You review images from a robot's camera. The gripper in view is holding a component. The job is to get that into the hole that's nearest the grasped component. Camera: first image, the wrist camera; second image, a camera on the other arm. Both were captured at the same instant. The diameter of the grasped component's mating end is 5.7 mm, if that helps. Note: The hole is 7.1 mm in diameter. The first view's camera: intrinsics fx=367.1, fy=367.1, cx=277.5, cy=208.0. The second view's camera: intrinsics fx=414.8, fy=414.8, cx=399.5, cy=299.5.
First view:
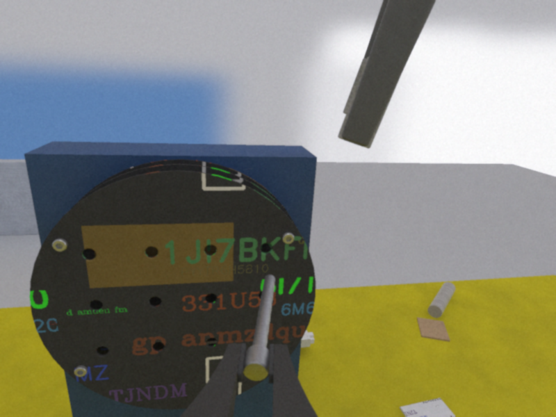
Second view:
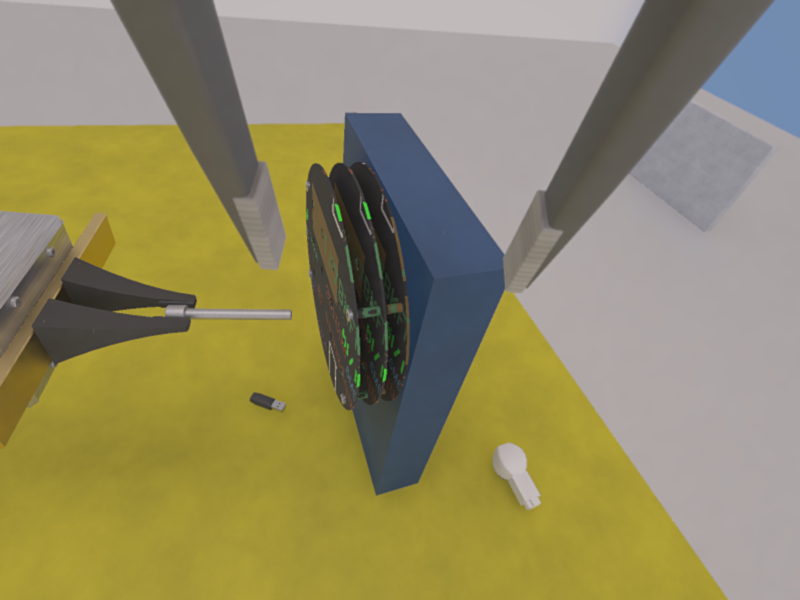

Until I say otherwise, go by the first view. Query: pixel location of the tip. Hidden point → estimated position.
(269, 279)
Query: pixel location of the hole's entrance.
(266, 248)
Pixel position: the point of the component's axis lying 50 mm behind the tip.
(259, 347)
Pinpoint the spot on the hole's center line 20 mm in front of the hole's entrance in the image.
(271, 264)
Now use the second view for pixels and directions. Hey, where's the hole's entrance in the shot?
(345, 305)
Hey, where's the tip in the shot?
(291, 314)
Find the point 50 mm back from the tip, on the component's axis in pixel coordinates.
(193, 314)
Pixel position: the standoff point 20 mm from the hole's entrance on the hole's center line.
(308, 311)
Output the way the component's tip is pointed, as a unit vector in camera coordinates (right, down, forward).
[0.99, 0.01, 0.13]
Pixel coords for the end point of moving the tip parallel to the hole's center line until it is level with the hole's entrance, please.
(344, 307)
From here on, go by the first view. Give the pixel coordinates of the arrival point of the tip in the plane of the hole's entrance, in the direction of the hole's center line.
(262, 254)
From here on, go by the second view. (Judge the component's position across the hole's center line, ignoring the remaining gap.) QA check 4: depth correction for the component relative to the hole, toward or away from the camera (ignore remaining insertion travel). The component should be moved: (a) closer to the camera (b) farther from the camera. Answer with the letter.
a
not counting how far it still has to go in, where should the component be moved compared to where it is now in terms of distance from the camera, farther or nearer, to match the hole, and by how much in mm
nearer, 4.3 mm
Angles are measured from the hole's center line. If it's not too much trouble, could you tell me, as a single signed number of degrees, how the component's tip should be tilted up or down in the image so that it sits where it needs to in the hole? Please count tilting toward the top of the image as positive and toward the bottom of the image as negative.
+9.2°
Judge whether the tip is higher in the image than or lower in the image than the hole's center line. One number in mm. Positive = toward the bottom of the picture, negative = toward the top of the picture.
0.6
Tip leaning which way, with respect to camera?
Toward the camera.
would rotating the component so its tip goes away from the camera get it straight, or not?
yes
